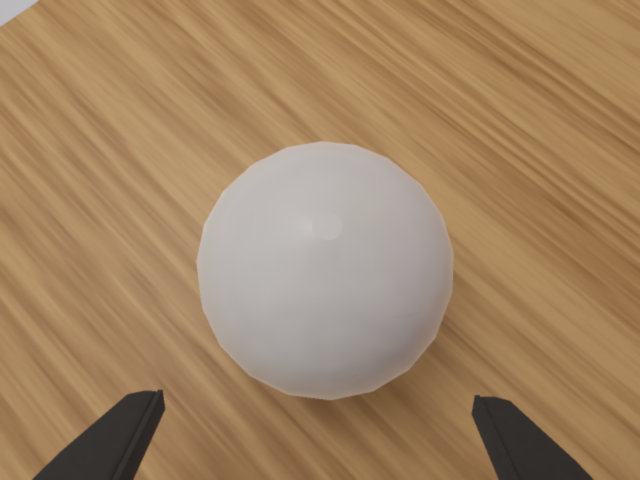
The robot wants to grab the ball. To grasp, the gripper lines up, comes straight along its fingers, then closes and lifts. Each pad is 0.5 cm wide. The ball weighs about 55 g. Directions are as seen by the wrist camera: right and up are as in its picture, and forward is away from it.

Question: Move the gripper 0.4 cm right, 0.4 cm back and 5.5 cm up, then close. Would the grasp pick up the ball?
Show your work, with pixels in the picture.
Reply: Open fingertips: [180, 95] and [502, 100]
Their height above the table: 5.9 cm
Way in: clear.
Between the pads: nothing. They close 0.9 cm to the side of it.
Answer: No

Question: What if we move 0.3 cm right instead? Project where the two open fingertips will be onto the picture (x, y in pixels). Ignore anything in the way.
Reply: [180, 400] and [488, 405]
